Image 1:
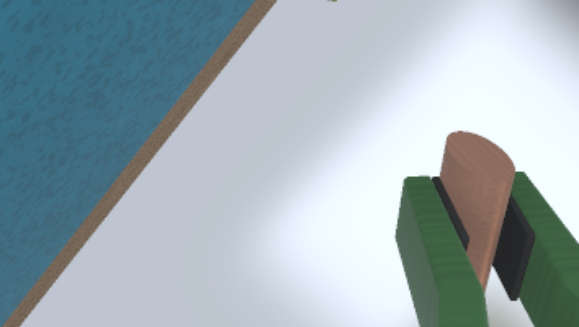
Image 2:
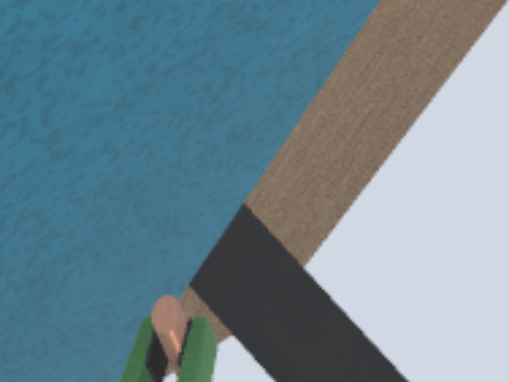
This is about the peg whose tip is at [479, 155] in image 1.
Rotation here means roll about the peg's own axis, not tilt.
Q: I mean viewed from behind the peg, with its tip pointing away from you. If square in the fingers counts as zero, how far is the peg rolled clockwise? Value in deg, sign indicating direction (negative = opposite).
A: 12
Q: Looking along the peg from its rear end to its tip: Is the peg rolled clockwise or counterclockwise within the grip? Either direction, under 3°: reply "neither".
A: clockwise
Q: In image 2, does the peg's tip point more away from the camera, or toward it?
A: toward
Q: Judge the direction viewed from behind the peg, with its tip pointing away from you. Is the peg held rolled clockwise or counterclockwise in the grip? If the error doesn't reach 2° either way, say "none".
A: clockwise
